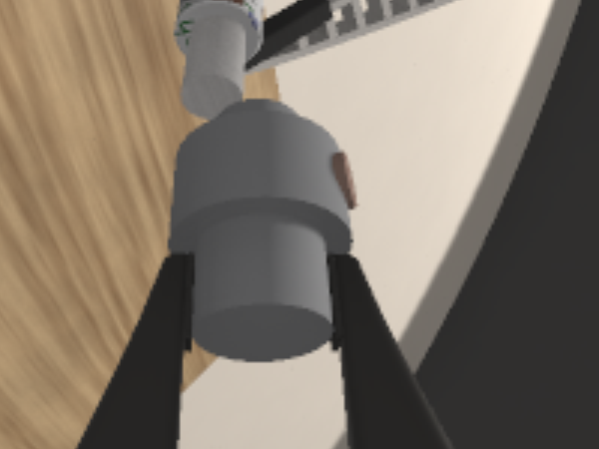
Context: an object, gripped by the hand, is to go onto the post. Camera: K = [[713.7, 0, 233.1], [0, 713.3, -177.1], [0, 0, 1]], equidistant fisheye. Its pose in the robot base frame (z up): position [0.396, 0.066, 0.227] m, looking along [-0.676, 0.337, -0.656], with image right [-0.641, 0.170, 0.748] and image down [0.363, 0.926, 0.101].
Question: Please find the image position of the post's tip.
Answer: [211, 97]
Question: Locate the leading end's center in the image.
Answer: [257, 127]
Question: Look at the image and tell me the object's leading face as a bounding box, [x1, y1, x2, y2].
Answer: [213, 97, 300, 155]
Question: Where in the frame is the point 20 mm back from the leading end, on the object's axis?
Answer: [259, 204]
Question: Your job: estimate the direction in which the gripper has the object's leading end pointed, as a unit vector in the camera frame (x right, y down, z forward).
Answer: [0.01, -0.38, 0.92]
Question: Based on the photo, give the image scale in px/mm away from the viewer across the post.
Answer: 3.3
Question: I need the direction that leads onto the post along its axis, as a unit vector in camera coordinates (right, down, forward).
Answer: [0.04, -0.35, 0.94]
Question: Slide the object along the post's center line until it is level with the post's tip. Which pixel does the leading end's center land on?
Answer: [258, 92]
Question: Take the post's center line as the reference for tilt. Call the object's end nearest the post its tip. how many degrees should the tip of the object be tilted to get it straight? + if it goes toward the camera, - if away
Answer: -2°
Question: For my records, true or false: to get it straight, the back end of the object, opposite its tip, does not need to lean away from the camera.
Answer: True
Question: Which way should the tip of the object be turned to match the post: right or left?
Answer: Right
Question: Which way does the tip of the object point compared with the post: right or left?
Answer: Left
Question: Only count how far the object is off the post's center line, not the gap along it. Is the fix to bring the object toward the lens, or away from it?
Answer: Away from the lens, 2.4 mm.
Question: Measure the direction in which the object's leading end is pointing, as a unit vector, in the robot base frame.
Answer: [-0.77, -0.04, -0.64]
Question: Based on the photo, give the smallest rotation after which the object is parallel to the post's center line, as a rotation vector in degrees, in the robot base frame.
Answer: [1, 2, -2]
